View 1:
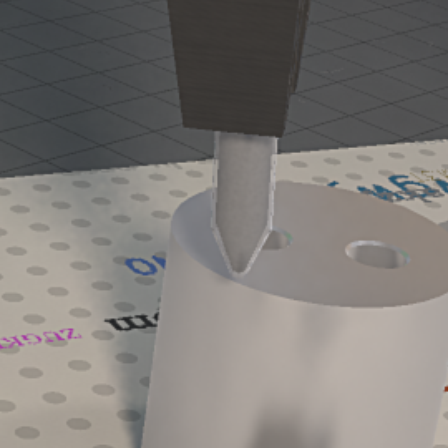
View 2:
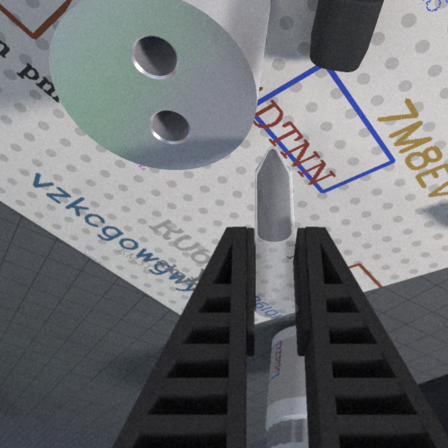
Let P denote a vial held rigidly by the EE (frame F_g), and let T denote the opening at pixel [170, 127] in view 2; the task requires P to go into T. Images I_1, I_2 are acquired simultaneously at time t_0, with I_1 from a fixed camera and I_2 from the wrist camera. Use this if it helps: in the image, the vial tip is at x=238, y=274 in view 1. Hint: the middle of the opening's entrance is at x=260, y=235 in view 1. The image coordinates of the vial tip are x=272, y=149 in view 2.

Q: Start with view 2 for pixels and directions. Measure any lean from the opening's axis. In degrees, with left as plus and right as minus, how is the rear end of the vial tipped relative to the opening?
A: -6°
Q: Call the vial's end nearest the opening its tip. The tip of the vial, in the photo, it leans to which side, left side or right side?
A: left
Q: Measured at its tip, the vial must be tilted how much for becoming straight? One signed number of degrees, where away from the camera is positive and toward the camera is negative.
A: +3°
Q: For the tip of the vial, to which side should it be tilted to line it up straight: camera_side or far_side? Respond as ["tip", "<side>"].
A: ["tip", "far_side"]
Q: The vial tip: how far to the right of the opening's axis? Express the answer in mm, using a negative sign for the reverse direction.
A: 25.9
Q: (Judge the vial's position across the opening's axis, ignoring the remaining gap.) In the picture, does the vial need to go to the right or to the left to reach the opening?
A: It needs to go to the left.
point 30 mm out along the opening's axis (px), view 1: x=287, y=59
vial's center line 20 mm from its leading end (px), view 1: x=245, y=151
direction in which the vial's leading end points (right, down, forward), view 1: [-0.09, 0.89, 0.46]
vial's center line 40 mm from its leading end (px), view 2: x=276, y=293
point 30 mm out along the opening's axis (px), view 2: x=144, y=218
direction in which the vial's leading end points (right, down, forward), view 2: [0.00, -0.86, 0.51]
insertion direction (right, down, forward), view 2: [0.09, -0.82, 0.57]
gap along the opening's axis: 4.6 mm
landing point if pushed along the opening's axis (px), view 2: x=273, y=137
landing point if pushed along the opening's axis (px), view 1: x=234, y=302
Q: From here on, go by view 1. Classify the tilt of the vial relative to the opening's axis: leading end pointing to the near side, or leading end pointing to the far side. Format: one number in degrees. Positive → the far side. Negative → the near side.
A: 5
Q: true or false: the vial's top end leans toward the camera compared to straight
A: true
